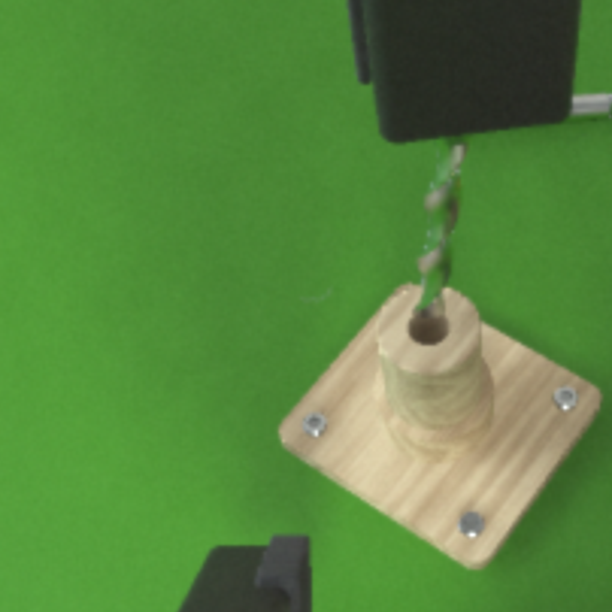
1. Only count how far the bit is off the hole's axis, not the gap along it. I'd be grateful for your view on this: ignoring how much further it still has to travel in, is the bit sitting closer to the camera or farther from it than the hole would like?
farther
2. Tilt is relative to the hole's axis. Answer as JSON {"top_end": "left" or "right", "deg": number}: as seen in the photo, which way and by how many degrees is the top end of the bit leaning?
{"top_end": "right", "deg": 7}
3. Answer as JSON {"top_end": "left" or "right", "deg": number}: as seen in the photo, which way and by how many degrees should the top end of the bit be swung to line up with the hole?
{"top_end": "left", "deg": 7}
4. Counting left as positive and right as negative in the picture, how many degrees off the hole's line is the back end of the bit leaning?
-7°
